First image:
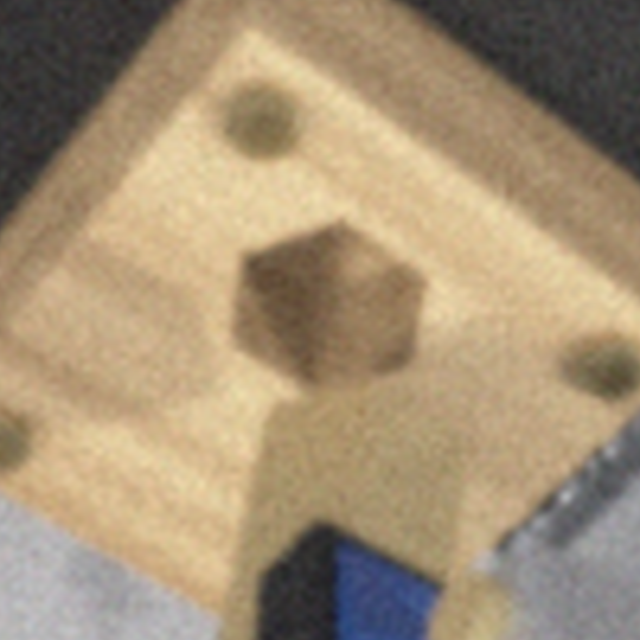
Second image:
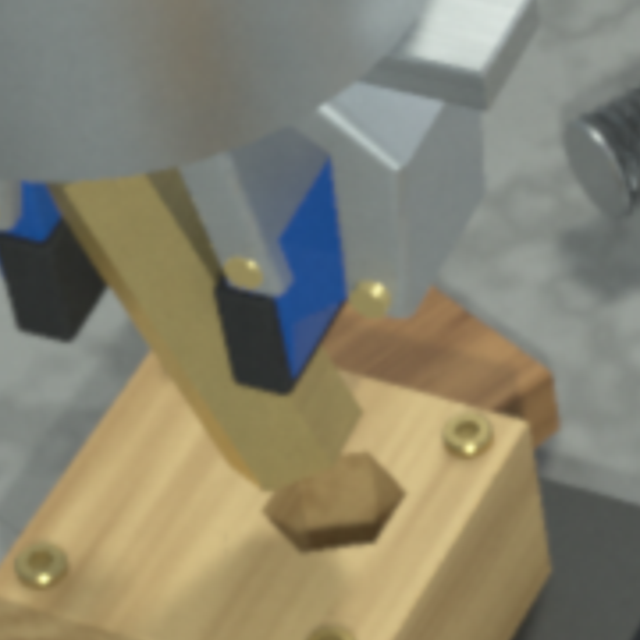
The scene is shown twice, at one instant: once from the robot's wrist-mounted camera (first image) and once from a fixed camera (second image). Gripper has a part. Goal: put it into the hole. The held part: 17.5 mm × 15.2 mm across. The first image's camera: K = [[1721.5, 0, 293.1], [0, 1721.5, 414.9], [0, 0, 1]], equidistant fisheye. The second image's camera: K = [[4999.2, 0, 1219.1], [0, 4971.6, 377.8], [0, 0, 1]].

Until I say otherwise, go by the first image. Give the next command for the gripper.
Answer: Swing the part's tail end 9 degrees right and 17 degrees toward the camera, pivoting on its leading end. Turn it 2 degrees clockwise, as seen from its tail end. Move the part 3 mm left and 3 mm toward the camera. Then slide it straight in.
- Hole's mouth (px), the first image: [327, 311]
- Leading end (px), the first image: [363, 453]
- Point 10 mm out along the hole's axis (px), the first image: [328, 381]
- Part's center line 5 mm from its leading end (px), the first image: [354, 507]
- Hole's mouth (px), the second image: [334, 501]
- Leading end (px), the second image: [296, 439]
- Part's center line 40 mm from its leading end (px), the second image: [141, 200]
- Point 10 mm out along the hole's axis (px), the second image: [323, 446]
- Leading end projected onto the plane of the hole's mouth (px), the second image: [313, 523]
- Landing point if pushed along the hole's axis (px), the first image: [359, 343]
